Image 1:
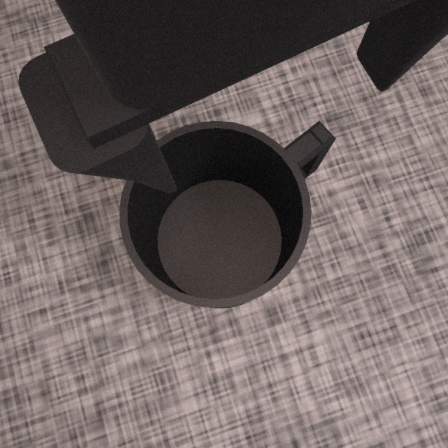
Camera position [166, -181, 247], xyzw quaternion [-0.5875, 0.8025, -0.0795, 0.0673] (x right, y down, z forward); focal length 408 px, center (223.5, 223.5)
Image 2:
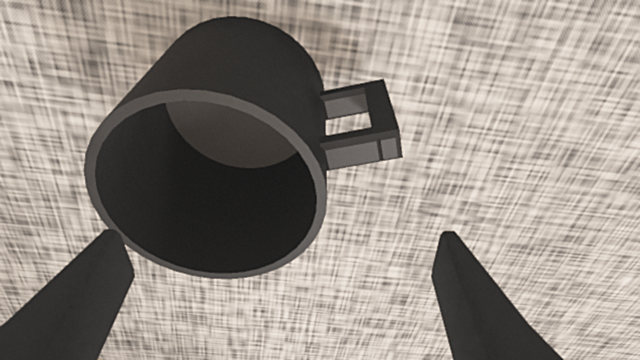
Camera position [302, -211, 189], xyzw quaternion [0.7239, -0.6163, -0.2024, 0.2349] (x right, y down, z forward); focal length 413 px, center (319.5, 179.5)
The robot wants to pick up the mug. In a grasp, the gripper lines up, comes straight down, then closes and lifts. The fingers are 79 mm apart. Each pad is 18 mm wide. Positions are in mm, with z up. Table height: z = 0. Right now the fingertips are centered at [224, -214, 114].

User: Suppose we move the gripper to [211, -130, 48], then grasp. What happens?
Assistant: It's held firmly, and lifts cleanly.

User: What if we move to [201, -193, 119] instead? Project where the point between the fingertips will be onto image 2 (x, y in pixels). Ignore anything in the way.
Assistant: [198, 313]

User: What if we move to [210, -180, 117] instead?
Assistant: [148, 281]
